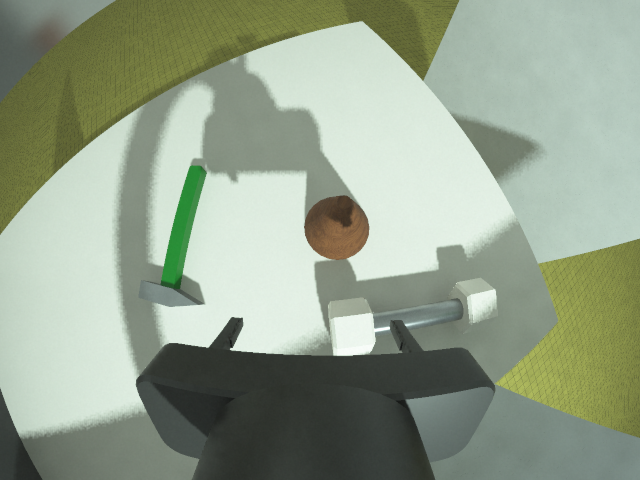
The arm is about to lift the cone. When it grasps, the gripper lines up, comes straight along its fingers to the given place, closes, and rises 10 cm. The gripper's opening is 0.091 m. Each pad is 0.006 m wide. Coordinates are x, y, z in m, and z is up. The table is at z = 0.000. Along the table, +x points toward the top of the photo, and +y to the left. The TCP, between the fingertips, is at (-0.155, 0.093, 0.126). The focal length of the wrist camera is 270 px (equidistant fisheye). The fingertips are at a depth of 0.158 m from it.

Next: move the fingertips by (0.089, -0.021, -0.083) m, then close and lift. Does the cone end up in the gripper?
Yes.

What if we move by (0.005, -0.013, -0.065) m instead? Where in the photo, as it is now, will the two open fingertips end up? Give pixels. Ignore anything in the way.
(278, 309) and (384, 309)

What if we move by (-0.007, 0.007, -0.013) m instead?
(238, 329) and (374, 332)

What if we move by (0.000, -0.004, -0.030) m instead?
(259, 317) and (384, 319)

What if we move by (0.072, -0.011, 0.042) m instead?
(248, 182) and (424, 187)
